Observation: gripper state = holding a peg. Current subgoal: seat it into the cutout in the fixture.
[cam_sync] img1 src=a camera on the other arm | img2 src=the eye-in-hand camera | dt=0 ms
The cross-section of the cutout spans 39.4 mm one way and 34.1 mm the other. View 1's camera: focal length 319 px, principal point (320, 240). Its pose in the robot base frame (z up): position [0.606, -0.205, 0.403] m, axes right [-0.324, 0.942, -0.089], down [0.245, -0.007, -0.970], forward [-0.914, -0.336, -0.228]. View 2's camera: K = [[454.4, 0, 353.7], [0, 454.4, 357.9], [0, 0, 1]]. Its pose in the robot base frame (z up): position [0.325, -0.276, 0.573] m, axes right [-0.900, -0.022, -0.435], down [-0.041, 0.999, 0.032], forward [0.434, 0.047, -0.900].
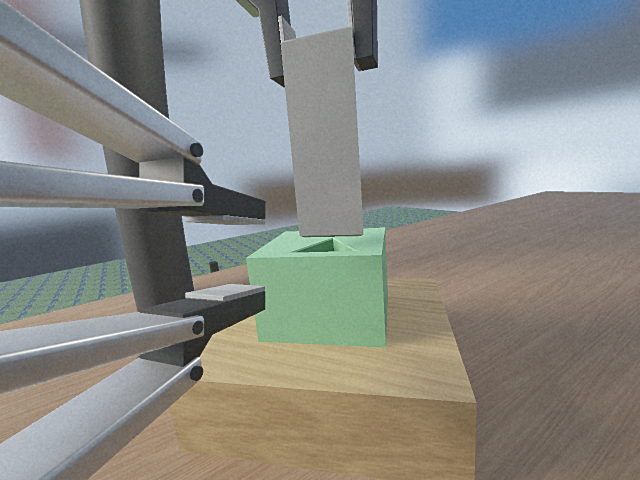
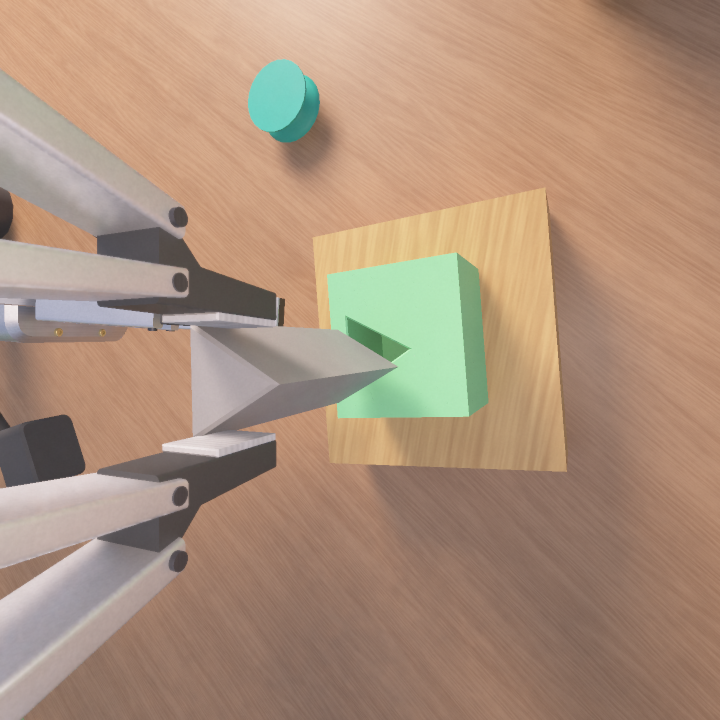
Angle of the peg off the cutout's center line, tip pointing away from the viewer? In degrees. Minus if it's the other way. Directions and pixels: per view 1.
-1
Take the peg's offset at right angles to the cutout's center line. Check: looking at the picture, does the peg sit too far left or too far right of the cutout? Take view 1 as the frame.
Too far right
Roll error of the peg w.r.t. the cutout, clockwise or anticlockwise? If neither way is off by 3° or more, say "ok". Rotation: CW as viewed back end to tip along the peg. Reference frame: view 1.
clockwise
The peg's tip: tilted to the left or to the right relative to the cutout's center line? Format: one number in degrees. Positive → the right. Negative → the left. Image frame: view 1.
0
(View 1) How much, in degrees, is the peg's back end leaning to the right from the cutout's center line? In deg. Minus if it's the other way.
0
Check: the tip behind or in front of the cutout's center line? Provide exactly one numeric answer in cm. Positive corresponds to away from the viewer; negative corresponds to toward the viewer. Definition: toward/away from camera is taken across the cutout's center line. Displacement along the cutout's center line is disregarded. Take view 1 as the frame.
-0.35
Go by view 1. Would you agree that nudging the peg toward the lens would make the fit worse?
Yes
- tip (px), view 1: (335, 233)
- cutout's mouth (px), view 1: (326, 246)
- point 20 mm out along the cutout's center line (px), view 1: (323, 214)
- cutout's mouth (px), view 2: (368, 352)
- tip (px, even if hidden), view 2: (358, 366)
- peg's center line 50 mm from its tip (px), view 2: (309, 372)
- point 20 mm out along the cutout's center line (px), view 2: (351, 353)
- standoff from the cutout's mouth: 0.87 cm
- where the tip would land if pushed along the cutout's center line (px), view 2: (365, 365)
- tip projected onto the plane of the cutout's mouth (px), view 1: (336, 247)
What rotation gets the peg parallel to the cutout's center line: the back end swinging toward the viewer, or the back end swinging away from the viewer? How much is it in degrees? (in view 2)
away, 1°
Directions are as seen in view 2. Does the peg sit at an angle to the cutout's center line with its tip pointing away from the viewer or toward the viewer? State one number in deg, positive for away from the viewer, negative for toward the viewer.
1
